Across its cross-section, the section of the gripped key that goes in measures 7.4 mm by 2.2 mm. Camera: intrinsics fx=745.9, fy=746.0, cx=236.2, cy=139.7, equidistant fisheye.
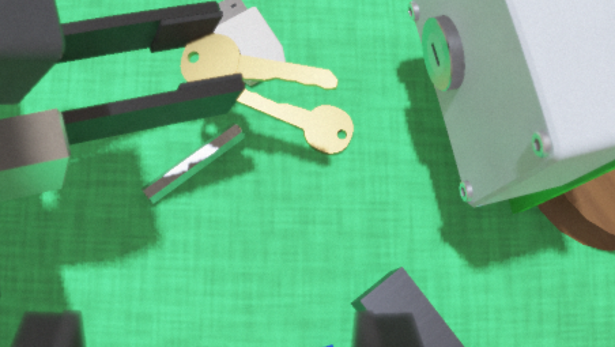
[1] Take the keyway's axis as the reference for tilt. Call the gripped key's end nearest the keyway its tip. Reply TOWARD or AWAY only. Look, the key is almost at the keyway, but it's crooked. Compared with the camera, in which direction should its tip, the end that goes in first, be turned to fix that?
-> AWAY
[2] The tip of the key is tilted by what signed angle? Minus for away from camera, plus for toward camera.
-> +21°
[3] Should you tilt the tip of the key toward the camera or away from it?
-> away
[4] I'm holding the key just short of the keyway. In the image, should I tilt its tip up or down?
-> Up
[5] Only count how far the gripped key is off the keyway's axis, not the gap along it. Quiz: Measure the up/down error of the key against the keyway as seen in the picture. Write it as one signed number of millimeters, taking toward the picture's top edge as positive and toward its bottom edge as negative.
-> -3.6 mm
